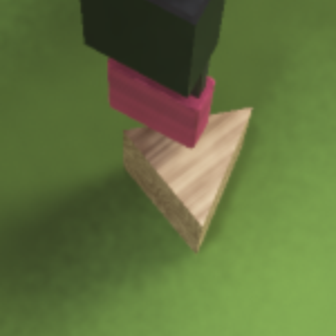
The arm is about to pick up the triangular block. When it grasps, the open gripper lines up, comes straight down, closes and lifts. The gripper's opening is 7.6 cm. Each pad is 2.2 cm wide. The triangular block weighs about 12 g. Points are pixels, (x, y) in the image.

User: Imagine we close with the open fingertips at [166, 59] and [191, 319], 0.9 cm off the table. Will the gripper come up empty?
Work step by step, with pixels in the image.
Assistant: Way in: clear.
The fingers overlap it by 3.1 cm from their tips.
Width at the pads: 3.0 cm
Once gripped, the pads press on it head-on.
Weight: about 12 g
Center of mass: [189, 172], 0.4 cm horizontally from the middle of where it's gripped
The pads can hold that.
Answer: No.
